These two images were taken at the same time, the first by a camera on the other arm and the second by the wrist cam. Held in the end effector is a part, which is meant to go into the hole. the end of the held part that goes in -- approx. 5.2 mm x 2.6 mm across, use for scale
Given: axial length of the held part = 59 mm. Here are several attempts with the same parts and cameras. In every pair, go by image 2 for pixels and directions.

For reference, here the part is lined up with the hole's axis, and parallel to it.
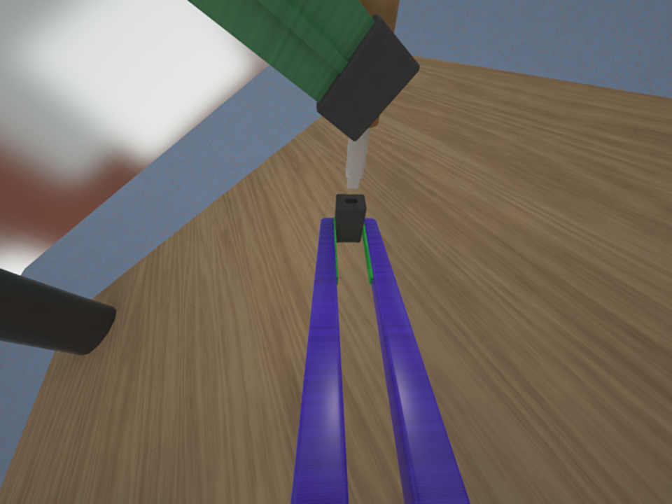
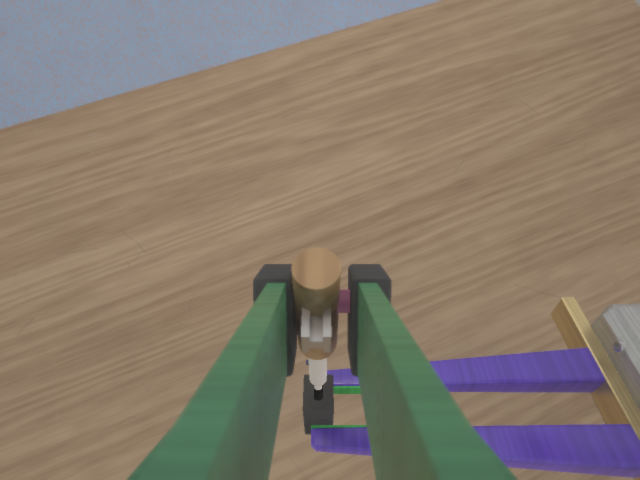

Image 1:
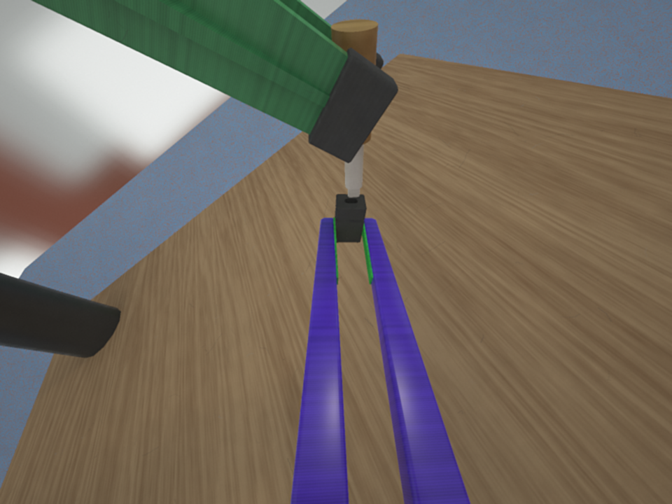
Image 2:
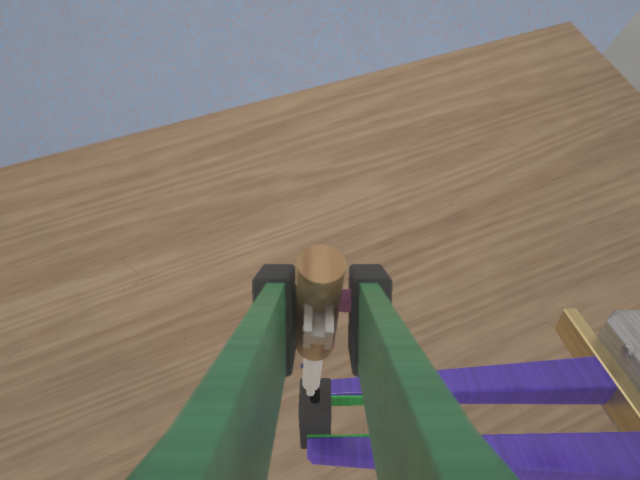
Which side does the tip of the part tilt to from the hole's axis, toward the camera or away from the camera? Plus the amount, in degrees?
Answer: away, 6.2°

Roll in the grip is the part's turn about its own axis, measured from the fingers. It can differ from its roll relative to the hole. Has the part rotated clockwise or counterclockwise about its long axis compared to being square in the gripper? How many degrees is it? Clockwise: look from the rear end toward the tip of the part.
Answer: clockwise, 0.2°

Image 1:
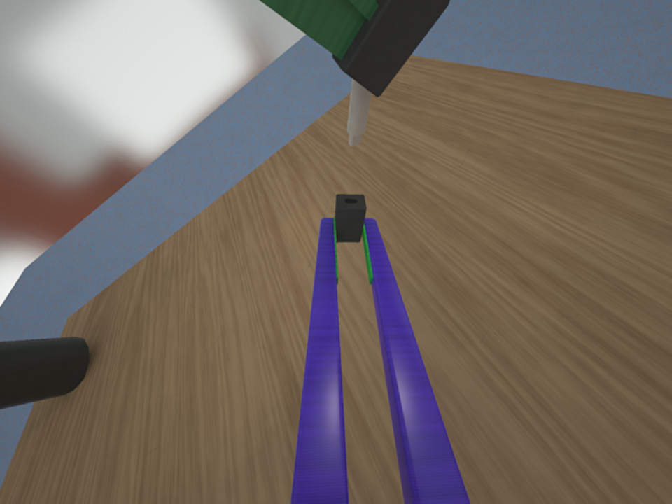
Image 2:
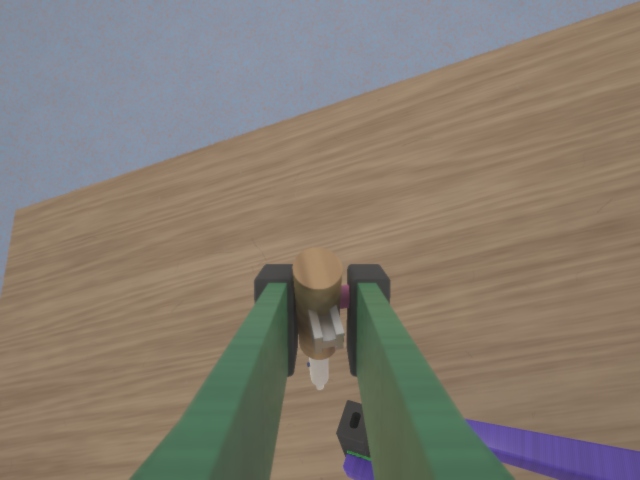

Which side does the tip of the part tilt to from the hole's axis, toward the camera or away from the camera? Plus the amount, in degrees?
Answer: away, 7.3°

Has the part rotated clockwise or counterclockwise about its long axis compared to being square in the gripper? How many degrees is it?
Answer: counterclockwise, 12.1°

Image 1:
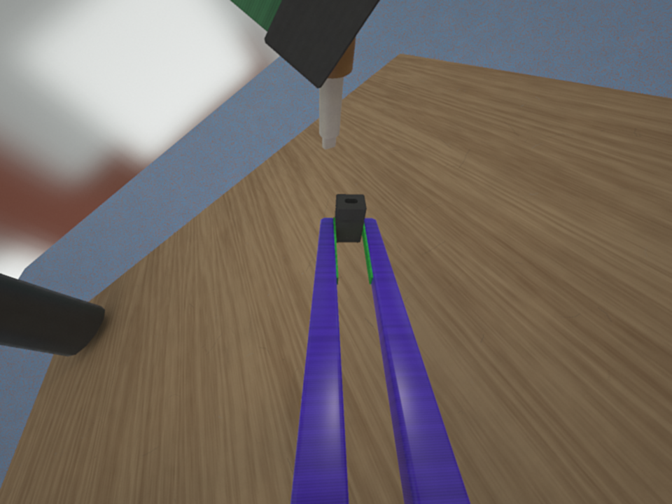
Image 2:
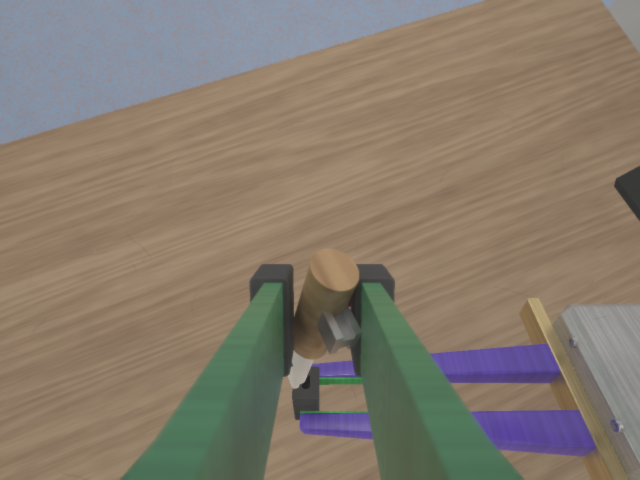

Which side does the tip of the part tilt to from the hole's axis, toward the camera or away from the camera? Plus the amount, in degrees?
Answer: away, 1.7°

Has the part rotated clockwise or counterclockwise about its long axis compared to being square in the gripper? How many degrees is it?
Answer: counterclockwise, 23.8°
